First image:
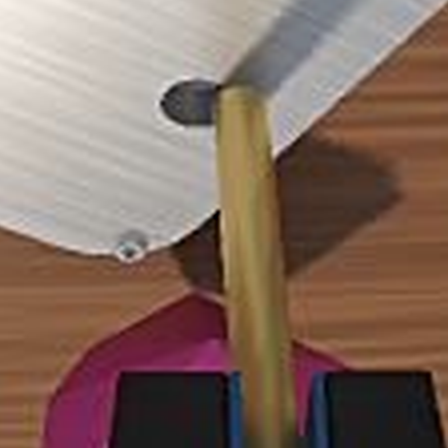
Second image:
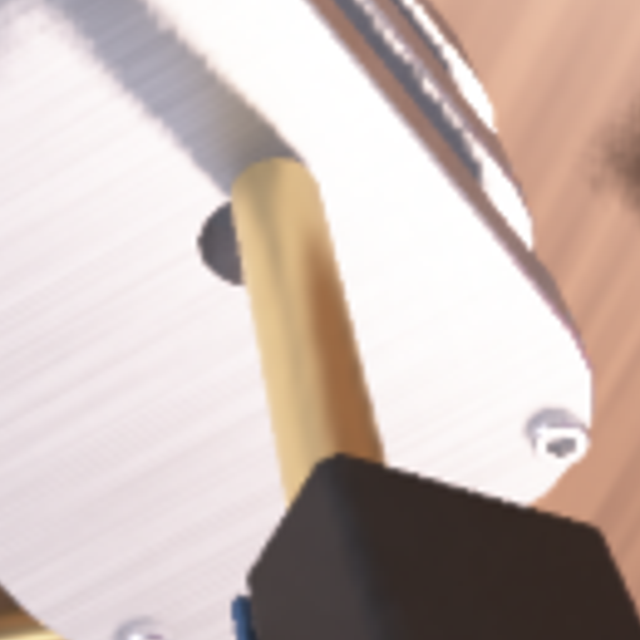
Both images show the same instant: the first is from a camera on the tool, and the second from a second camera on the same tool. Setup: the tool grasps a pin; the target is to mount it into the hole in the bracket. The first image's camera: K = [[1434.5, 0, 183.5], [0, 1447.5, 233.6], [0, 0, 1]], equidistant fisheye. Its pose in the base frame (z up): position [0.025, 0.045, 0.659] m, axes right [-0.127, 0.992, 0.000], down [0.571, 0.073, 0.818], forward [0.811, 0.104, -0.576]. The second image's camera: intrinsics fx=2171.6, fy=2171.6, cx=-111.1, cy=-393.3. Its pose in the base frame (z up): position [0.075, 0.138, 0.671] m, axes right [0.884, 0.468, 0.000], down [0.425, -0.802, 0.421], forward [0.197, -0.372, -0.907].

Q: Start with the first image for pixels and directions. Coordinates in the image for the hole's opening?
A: (197, 104)
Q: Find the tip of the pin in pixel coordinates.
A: (238, 100)
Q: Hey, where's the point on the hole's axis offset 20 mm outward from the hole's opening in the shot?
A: (198, 257)
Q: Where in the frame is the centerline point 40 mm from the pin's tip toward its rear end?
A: (266, 423)
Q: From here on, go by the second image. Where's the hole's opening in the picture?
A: (258, 240)
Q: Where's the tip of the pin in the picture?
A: (274, 189)
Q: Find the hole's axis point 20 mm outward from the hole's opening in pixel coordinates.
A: (311, 476)
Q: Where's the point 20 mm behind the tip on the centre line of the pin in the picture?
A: (320, 407)
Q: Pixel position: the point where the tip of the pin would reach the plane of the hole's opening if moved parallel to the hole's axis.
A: (273, 186)
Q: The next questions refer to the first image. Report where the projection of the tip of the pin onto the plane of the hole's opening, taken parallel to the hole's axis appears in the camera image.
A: (238, 98)
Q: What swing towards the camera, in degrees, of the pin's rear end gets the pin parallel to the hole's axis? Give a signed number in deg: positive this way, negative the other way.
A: -3
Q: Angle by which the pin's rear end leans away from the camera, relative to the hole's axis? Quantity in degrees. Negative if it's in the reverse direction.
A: -3
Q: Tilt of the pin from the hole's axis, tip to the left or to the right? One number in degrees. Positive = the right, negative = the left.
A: -2
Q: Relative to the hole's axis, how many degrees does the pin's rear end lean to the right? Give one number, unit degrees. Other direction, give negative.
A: +2
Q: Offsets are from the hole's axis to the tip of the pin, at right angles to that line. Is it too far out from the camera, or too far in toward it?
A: Too far in toward the camera, 0.8 mm.
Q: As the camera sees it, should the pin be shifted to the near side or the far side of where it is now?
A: the far side
